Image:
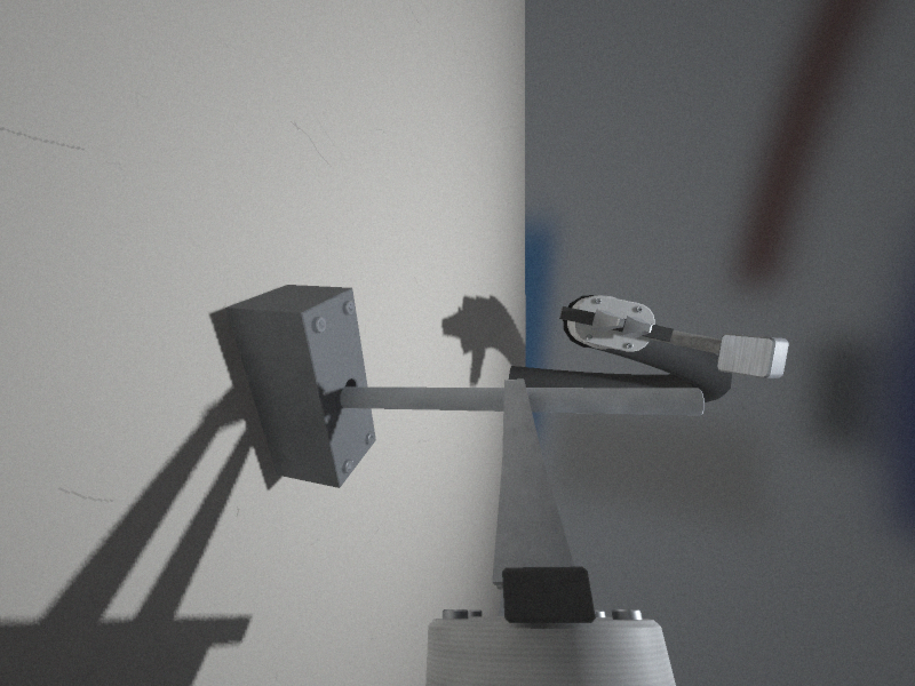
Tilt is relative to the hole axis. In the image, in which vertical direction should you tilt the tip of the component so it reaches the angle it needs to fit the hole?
Up
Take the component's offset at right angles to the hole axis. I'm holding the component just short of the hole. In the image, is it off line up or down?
down
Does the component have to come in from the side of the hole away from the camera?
No
